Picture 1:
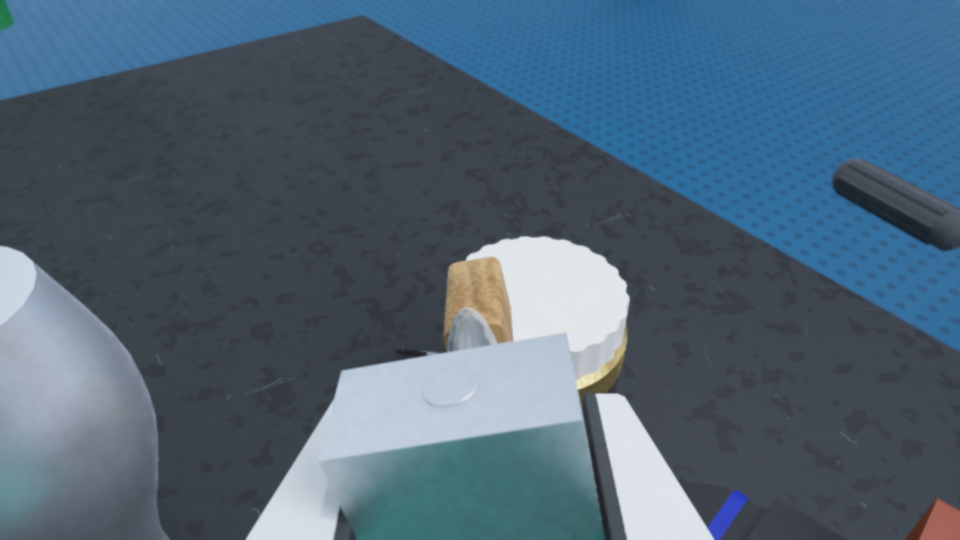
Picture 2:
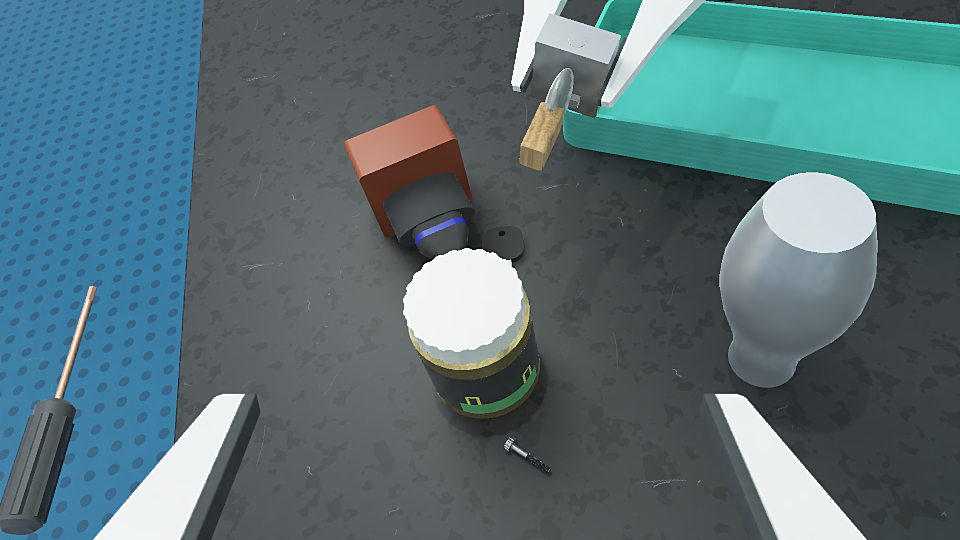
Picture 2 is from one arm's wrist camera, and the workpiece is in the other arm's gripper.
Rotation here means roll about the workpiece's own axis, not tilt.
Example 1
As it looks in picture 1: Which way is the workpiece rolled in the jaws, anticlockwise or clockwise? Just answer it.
anticlockwise

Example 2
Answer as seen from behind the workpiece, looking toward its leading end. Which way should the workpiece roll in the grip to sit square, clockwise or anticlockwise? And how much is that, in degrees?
clockwise, 12 deg
